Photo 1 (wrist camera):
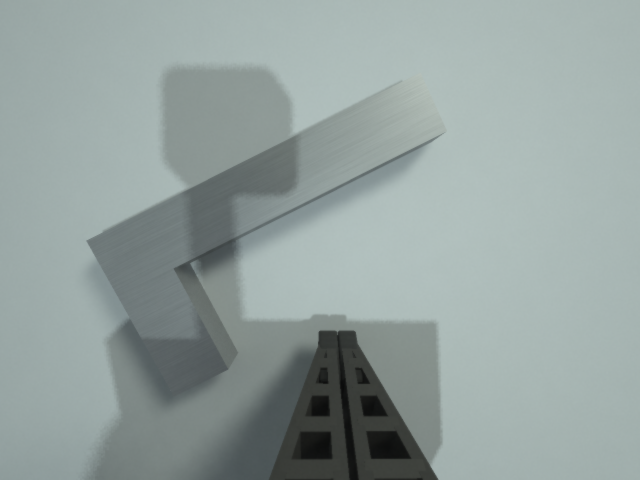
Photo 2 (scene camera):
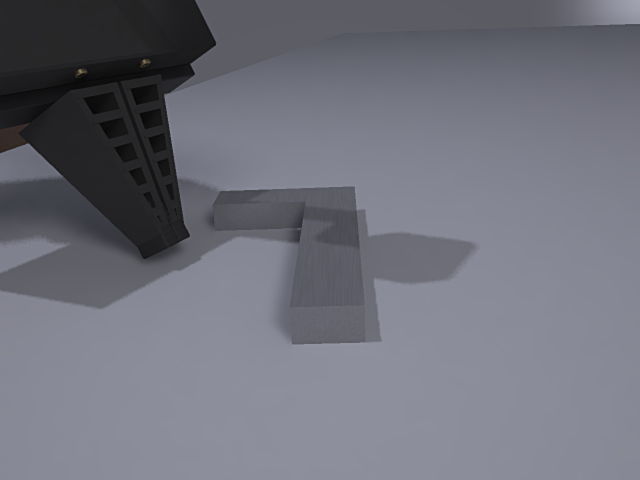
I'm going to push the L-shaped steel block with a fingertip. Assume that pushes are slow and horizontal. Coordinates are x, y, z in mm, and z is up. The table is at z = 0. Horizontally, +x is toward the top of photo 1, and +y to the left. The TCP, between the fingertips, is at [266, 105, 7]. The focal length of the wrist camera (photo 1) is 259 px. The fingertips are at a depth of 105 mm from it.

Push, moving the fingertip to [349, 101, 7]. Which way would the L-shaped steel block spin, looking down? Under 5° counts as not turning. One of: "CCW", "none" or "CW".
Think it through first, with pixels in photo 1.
The push goes from [336, 343] to [348, 135].
In photo 1, it goes mostly up.
The center of mass is at [248, 222].
The push's line passes right of the center of mass.
Pushing up, right of the center of mass, turns it counterclockwise.
Answer: CCW

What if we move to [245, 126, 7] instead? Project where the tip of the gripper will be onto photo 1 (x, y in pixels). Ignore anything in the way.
[285, 394]

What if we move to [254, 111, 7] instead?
[321, 372]

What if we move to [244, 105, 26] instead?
[341, 435]

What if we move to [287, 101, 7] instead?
[348, 293]
